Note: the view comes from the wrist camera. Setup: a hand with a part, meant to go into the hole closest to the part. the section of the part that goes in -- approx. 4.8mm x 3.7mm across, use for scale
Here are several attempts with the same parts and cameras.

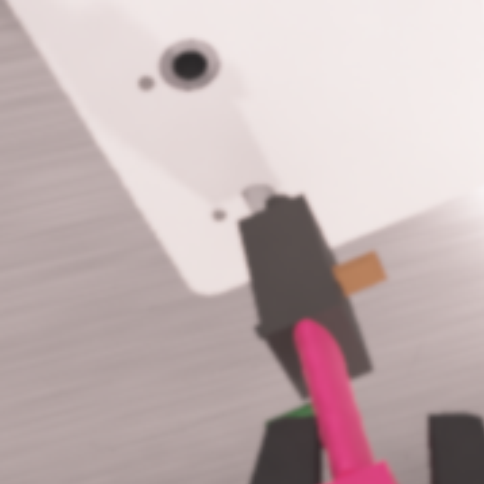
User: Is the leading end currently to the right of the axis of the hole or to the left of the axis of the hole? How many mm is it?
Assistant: 2.4 mm right
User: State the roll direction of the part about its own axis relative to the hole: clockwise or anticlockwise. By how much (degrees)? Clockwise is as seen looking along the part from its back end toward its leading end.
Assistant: 1° anticlockwise
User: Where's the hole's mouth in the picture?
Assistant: (257, 199)

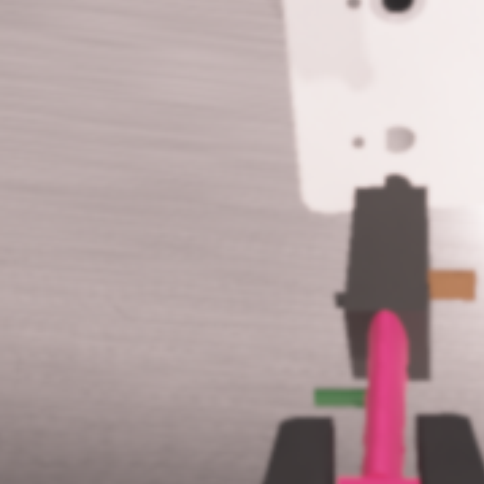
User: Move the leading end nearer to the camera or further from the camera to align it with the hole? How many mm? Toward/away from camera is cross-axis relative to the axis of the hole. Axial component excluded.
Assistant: 1.1 mm further
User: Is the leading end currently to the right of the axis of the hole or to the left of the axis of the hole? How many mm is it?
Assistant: 0.9 mm left
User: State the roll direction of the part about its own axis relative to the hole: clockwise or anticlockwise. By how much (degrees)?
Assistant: 3° anticlockwise
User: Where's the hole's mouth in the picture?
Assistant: (397, 140)

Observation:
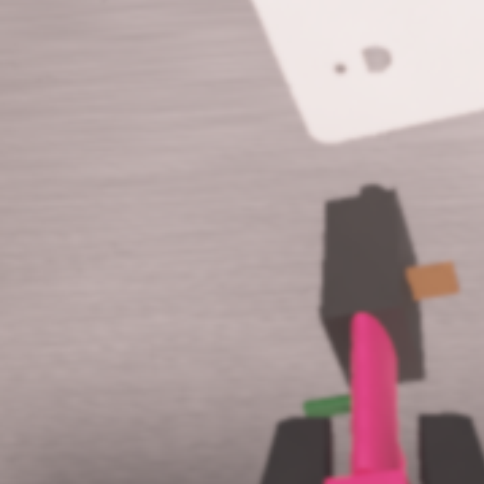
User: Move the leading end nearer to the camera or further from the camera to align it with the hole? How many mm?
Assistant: 4.7 mm nearer
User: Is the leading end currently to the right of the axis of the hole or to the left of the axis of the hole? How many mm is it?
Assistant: 0.9 mm left
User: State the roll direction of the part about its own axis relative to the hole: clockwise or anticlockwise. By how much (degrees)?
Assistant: 2° clockwise
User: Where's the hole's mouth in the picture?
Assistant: (374, 59)

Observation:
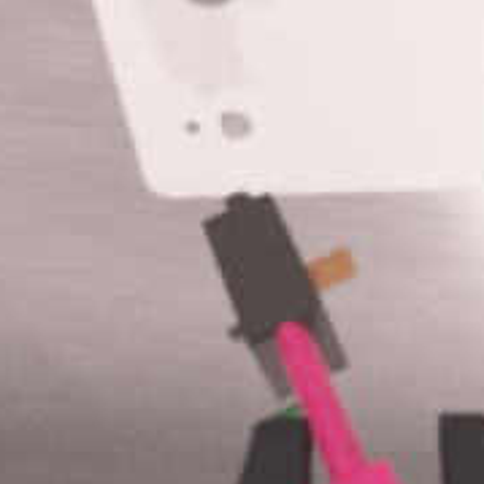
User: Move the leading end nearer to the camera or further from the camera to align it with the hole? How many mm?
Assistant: 3.6 mm nearer
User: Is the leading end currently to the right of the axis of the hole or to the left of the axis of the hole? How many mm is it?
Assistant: 1.9 mm right
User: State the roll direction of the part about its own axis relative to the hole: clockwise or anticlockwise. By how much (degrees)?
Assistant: 10° anticlockwise
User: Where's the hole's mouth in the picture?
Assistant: (233, 125)
